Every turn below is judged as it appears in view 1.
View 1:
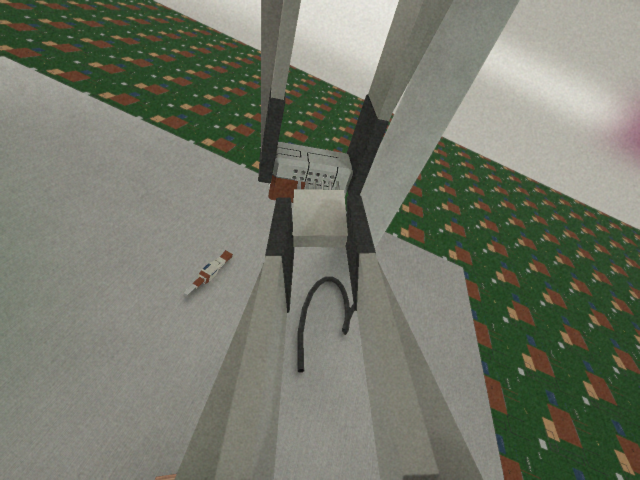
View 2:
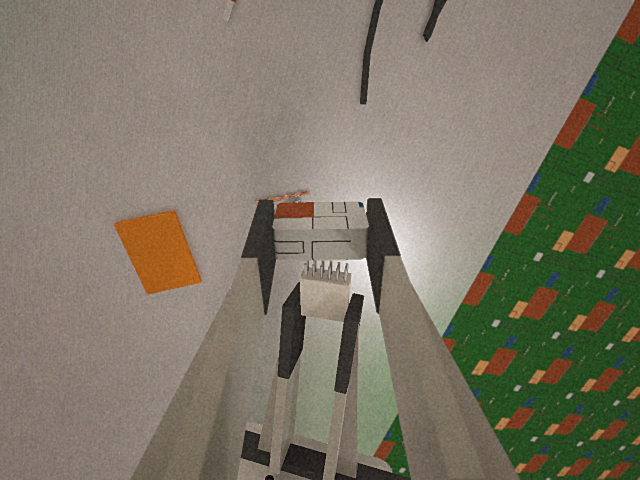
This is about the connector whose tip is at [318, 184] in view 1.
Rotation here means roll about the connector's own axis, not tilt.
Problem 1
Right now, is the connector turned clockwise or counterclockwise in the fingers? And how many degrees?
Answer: Clockwise, 4°
